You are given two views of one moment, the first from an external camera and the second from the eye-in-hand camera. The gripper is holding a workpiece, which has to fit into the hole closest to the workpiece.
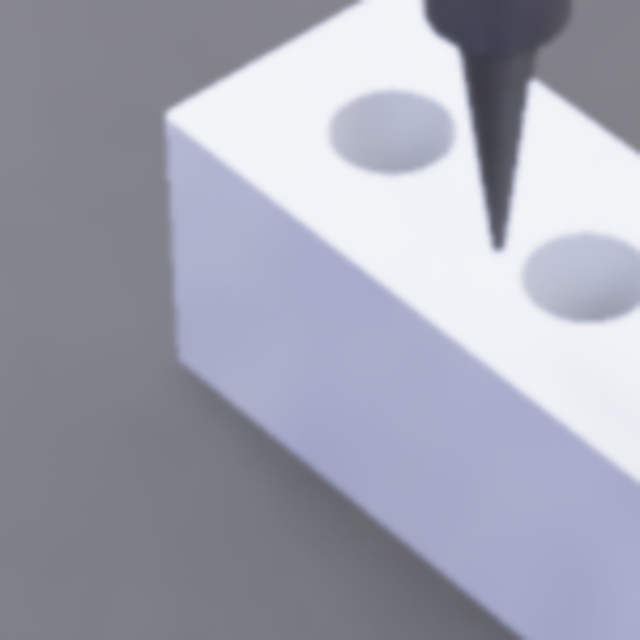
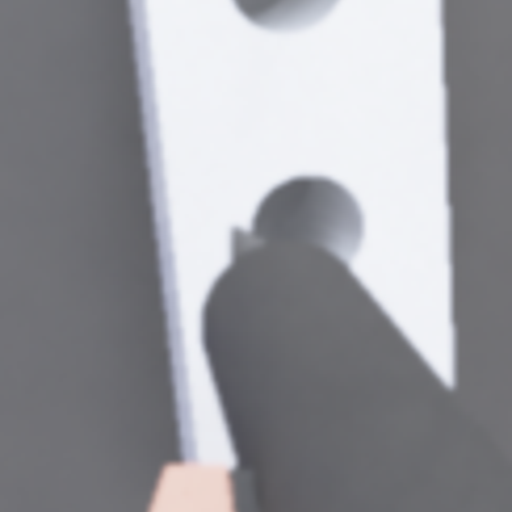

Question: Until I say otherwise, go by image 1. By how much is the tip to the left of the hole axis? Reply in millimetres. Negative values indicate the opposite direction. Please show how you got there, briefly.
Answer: Tip at [498, 248], hole at [587, 277]
Gap along the axis ≈ 9.5 mm
Pushed straight in, it lands at [497, 303]
Its miss has a component of 89.1 px left
Scale that way ≈ 8.09 px/mm
Offset = 89.1 / 8.09 = 11.0 mm
Answer: 11.0

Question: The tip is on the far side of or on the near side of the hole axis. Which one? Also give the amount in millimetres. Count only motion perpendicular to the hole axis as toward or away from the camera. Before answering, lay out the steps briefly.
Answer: Image 1: tip at [498, 248], hole at [587, 277]
Image 2: tip at [235, 231], hole at [307, 231]
Let g be the gap along the axis, d the offset away from image 1's camera, and s the offset to the right in image 1
s ≈ -11.0 mm
In image 1 it looks 3.3 mm out along the axis: 0.72 g + 0.69 d + 0.01 s = 3.3
In image 2 it looks -7.3 mm across the axis (right is positive): 0.98 d + 0.22 s = -7.3
Solving: g = 9.5 mm, d = -5.0 mm
Answer: 5.0 mm to the near side
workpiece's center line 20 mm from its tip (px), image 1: [497, 126]
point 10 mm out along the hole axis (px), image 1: [589, 218]
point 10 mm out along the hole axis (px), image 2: [322, 249]
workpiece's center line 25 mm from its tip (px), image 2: [263, 284]
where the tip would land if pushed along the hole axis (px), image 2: [226, 215]

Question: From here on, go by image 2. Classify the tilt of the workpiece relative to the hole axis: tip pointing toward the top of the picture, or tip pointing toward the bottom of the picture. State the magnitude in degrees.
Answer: 0 degrees
